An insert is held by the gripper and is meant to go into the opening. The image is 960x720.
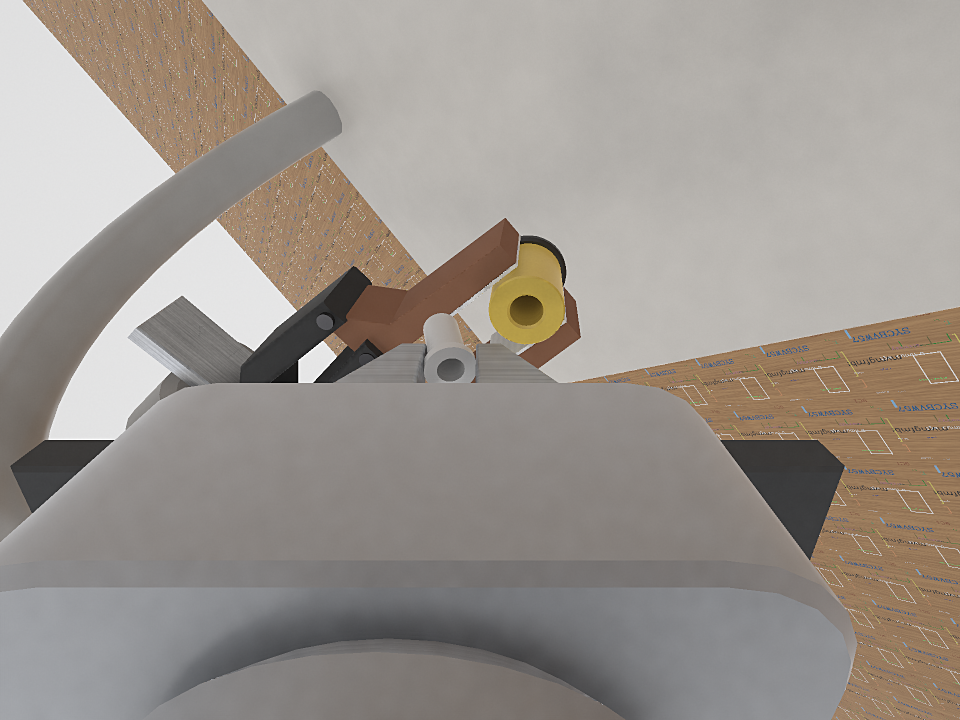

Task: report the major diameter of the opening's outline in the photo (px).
34

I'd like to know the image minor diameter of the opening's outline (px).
30

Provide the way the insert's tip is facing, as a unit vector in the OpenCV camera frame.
[-0.18, -0.54, 0.82]

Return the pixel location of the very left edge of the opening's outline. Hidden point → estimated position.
(509, 308)

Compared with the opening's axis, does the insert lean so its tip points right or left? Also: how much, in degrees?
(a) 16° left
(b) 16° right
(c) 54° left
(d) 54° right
a

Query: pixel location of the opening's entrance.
(526, 311)

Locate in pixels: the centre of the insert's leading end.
(440, 328)

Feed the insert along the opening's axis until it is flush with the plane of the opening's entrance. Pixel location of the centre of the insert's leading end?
(448, 305)
